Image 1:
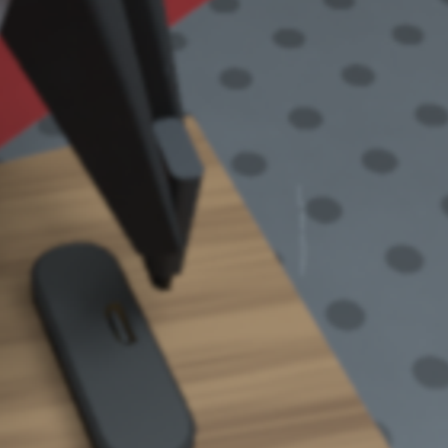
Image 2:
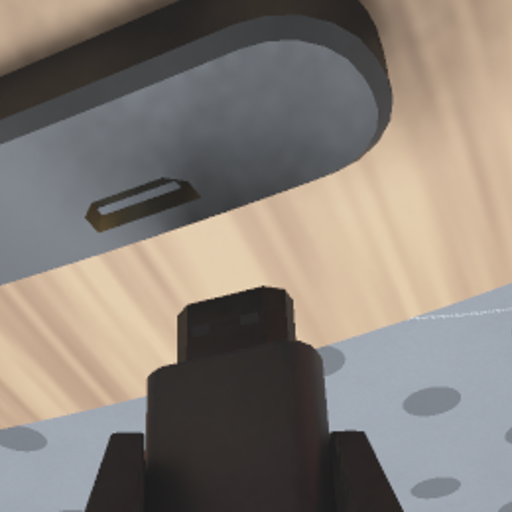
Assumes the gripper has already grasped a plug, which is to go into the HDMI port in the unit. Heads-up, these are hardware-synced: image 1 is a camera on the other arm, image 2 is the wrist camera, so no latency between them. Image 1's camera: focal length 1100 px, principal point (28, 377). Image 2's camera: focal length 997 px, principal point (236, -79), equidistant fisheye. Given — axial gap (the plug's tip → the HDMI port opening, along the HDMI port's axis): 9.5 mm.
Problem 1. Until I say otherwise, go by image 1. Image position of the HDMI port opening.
(119, 324)

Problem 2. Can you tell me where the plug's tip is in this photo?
(154, 272)

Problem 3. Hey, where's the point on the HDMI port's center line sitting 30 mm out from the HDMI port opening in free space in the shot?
(122, 249)

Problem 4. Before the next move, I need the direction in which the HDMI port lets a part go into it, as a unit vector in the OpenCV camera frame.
[0.04, 0.58, 0.82]

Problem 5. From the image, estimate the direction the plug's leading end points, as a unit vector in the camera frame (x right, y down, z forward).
[-0.03, 0.58, 0.82]

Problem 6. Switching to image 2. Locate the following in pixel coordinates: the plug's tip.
(231, 303)

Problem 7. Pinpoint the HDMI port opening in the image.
(137, 203)

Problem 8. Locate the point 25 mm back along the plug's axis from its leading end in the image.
(237, 494)

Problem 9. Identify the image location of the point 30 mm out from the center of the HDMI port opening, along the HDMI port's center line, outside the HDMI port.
(122, 416)

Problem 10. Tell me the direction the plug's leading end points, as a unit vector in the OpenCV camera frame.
[-0.03, -0.58, 0.81]

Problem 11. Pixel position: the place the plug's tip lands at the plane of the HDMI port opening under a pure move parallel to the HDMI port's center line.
(230, 243)

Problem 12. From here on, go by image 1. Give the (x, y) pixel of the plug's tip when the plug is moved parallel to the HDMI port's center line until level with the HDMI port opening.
(152, 295)

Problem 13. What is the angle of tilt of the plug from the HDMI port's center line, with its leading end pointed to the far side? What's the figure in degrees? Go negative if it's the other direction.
0

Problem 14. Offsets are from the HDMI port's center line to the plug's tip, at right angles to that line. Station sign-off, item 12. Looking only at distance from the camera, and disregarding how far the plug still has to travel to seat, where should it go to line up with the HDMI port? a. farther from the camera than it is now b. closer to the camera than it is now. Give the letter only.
b

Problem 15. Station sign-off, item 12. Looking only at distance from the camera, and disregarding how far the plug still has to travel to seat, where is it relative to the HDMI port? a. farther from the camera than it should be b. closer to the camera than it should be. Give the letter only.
a

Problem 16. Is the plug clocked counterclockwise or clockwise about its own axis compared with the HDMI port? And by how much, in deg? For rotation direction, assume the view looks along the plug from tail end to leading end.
Clockwise, 4°

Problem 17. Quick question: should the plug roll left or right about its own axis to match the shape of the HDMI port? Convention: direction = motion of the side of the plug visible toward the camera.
Right

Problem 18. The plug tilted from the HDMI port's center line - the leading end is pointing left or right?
Left

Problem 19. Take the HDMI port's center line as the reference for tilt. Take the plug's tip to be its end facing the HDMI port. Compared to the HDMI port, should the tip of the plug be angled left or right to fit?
Right.
